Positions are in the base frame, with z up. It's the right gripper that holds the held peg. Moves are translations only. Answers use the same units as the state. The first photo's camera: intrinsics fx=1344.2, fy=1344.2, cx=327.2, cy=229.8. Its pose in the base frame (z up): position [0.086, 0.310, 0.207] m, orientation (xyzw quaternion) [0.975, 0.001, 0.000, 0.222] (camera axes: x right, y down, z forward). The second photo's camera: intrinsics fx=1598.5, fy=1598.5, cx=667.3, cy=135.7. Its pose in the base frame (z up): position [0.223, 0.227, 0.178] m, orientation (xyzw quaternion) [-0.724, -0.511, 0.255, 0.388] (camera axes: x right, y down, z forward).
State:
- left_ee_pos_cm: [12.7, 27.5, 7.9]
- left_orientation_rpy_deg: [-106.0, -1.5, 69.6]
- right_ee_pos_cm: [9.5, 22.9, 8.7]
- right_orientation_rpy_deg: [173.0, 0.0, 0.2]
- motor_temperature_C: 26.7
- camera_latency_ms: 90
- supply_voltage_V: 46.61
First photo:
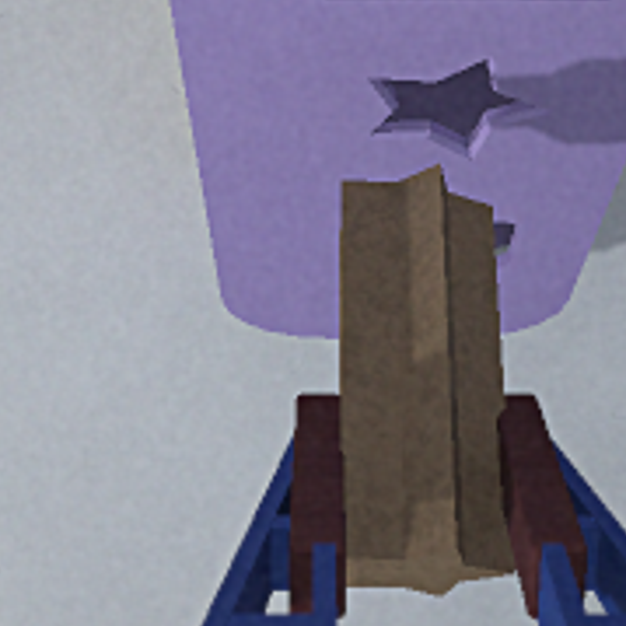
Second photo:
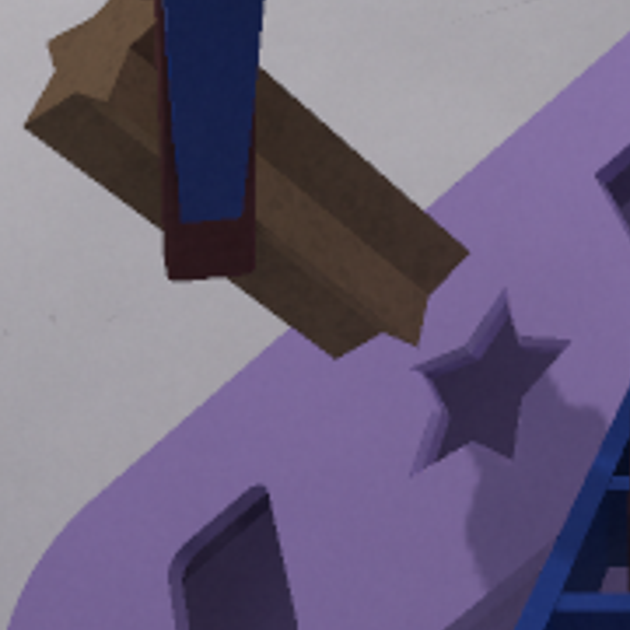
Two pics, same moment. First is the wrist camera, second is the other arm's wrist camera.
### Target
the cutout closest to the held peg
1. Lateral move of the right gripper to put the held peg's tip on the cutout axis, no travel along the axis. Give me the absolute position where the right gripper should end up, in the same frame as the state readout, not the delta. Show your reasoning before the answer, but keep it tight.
Now at [9.5, 22.9, 8.7]
Move by [0.5, -0.1, -0.1]
x: 9.5 + 0.5 = 10.0
y: 22.9 - 0.1 = 22.8
z: 8.7 - 0.1 = 8.6
Answer: [10.0, 22.8, 8.6]
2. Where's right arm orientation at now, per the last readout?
[173.0, 0.0, 0.2]
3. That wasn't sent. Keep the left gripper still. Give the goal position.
[12.7, 27.5, 7.9]
